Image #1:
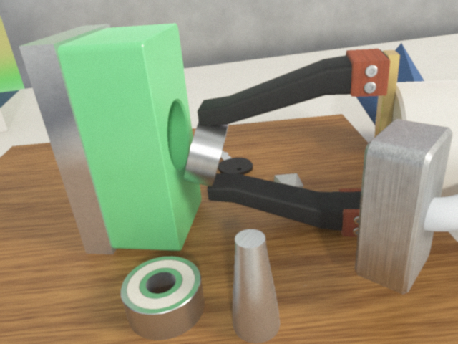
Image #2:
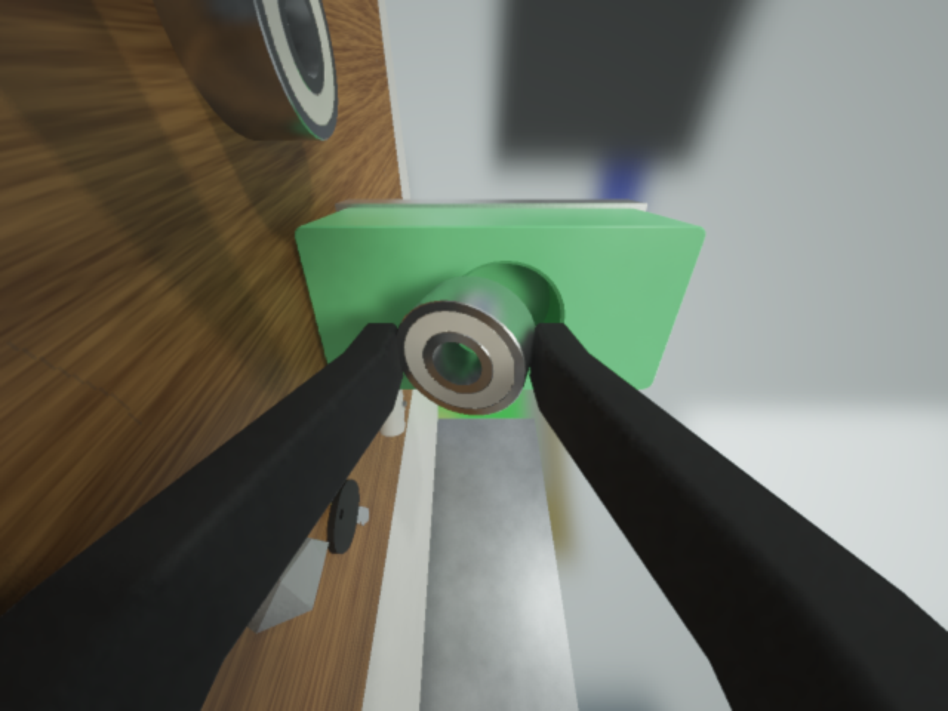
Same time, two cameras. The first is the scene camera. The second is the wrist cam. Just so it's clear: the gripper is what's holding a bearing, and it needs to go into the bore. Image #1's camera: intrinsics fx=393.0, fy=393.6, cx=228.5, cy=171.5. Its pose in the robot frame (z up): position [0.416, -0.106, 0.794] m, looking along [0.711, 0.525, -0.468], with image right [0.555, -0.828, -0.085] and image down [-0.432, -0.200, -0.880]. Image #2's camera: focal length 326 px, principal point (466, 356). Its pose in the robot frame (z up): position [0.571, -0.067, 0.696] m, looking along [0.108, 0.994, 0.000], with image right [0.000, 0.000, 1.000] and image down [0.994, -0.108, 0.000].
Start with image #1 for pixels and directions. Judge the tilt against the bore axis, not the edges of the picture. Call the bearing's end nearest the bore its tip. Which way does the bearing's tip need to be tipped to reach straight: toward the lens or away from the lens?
Away from the lens, by 12°.

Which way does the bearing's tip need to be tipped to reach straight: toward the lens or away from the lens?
Away from the lens, by 12°.

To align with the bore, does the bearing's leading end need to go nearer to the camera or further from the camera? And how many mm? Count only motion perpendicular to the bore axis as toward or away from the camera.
Nearer, 4.3 mm

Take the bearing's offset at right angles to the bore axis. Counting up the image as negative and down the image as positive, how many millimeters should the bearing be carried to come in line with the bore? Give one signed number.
-8.0 mm

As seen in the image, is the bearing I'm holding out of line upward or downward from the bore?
downward

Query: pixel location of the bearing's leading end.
(192, 148)

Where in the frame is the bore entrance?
(179, 135)

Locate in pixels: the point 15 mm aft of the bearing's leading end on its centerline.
(217, 155)

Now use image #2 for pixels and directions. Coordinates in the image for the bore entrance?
(502, 323)

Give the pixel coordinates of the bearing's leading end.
(475, 334)

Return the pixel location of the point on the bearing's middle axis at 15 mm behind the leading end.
(459, 360)

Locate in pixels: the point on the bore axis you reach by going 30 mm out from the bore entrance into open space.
(513, 373)

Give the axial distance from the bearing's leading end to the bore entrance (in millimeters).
6.6 mm

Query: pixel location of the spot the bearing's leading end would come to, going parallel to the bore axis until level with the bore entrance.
(474, 325)

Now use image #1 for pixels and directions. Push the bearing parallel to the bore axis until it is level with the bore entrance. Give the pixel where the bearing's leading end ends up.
(181, 148)
